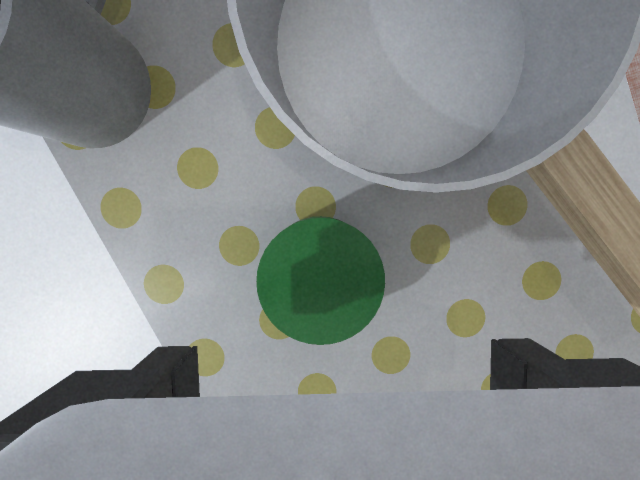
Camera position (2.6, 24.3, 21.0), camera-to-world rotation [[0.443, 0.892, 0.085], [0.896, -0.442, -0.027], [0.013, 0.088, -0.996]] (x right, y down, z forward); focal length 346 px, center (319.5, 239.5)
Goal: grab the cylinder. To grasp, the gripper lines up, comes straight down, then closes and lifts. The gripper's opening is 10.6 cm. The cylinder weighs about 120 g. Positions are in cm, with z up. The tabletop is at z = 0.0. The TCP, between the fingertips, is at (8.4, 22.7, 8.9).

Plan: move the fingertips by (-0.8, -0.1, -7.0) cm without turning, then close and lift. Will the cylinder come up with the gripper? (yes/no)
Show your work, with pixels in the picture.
Open fingertips: (232, 306) and (420, 302)
Their height above the table: 1.8 cm
Way in: clear.
The fingers overlap it by 2.3 cm from their tips.
Width at the pads: 6.2 cm
Once gripped, the pads press on it about 10° from head-on.
Weight: about 120 g
Center of mass: (320, 274), 1.8 cm horizontally from the middle of where it's gripped
The pads can hold that.
Answer: yes
